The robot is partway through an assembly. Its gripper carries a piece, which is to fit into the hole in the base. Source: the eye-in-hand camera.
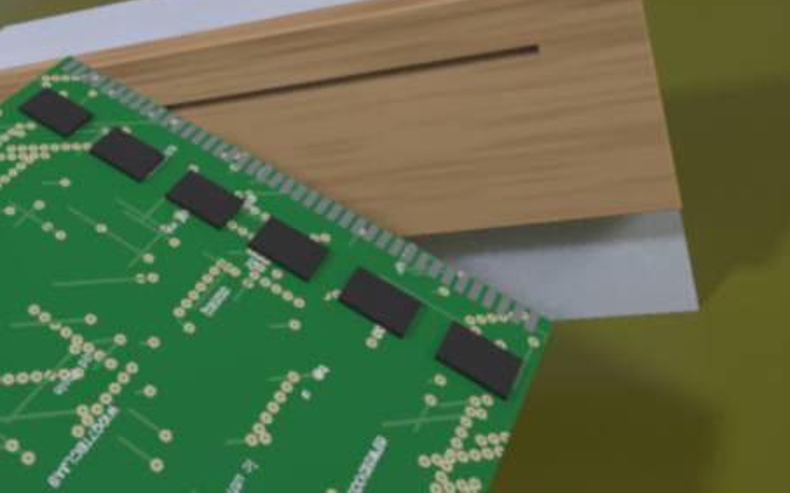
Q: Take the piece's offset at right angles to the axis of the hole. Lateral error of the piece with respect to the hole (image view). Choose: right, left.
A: Right

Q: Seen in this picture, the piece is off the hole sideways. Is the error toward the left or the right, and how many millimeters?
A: Toward the right, 2 mm

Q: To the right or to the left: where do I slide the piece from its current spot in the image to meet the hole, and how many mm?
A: To the left, 2 mm

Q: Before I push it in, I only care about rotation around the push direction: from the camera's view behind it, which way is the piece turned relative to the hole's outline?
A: Clockwise

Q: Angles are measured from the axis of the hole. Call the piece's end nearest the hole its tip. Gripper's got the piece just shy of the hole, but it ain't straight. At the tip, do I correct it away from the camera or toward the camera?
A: Away

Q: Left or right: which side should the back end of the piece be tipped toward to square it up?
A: Right

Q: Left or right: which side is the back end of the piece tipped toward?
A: Left

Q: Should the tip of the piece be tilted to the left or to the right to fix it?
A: The tip should be tilted to the left.

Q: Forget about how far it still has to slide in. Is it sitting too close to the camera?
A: Yes

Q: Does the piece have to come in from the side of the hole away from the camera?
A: No

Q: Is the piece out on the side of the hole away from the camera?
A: No
